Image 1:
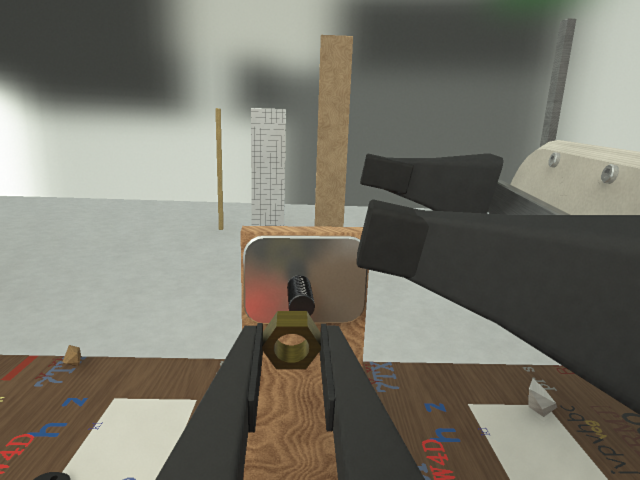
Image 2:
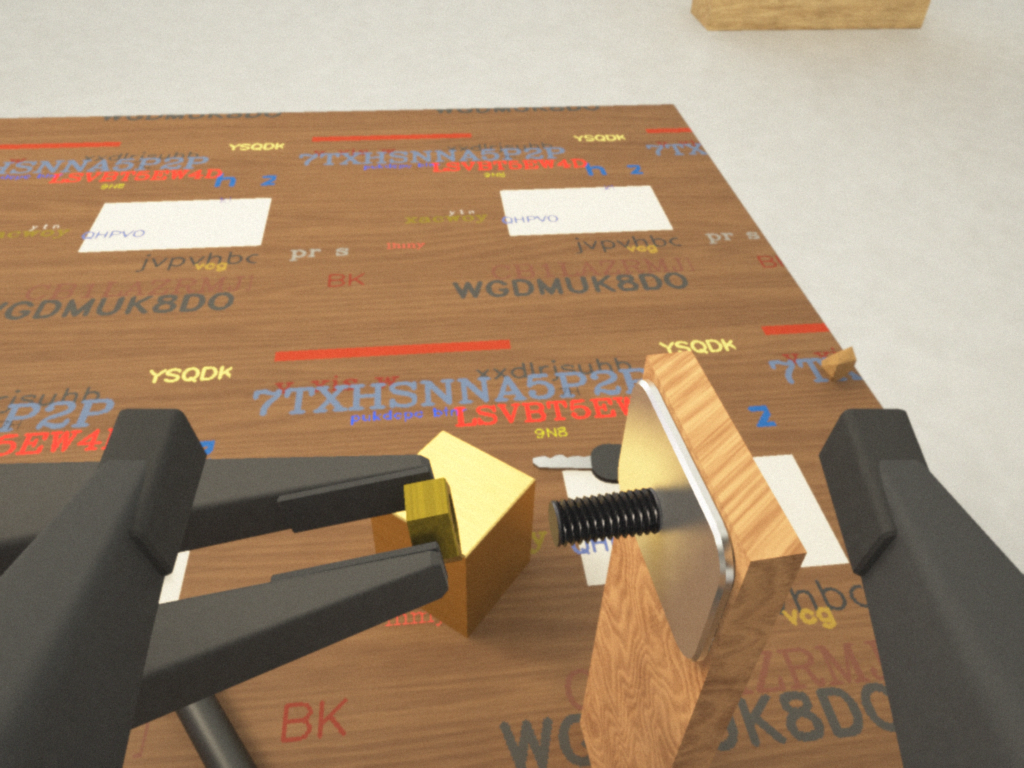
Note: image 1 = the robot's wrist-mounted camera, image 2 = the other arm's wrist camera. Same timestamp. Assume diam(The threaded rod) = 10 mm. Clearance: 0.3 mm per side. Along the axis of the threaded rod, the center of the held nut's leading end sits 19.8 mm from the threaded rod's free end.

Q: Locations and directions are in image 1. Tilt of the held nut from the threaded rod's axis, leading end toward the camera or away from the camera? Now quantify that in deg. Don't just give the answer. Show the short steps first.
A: Leading end at [291, 331]
10 mm back along its center line: [291, 351]
If it were straight, that would be at [292, 347]
The difference has a component of 4.3 px away from the camera
At about 2.99 px/mm, that's 4.3 / 2.99 = 1.4 mm
Its back end leans asin(1.4 / 10) = 8° that way, so its leading end points toward the camera
Answer: 8 degrees toward
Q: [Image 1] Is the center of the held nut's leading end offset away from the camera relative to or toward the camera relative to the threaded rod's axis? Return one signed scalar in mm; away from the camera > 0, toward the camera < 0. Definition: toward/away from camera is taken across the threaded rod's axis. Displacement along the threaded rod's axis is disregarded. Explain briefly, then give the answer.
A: Image 1: leading end at [291, 331], threaded rod at [301, 307]
Image 2: leading end at [454, 519], threaded rod at [553, 524]
Let g be the gap along the axis, d the offset away from image 1's camera, and s the offset to the right in image 1
s ≈ -4.3 mm
In image 1 it looks 7.2 mm out along the axis: 0.41 g + 0.91 d + 0.03 s = 7.2
In image 2 it looks 19.9 mm out along the axis: 0.98 g + 0.14 d - 0.13 s = 19.9
Solving: g = 19.9 mm, d = -0.9 mm
Answer: -0.9
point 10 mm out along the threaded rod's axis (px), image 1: [303, 319]
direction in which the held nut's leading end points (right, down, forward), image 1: [-0.06, -0.40, 0.91]
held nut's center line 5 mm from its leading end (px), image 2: [430, 523]
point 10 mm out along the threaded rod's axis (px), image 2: [505, 530]
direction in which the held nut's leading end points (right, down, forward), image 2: [0.98, -0.19, 0.04]
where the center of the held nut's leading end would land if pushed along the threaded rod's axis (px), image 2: [548, 506]
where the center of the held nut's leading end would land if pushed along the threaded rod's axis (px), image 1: [289, 306]
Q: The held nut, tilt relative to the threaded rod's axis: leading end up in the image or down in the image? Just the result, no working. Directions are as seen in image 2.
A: up
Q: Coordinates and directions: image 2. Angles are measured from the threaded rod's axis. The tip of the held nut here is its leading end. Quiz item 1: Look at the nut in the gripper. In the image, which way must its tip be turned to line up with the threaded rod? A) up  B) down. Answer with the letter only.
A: B
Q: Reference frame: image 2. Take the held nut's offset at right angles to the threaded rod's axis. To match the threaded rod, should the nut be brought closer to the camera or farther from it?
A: Closer
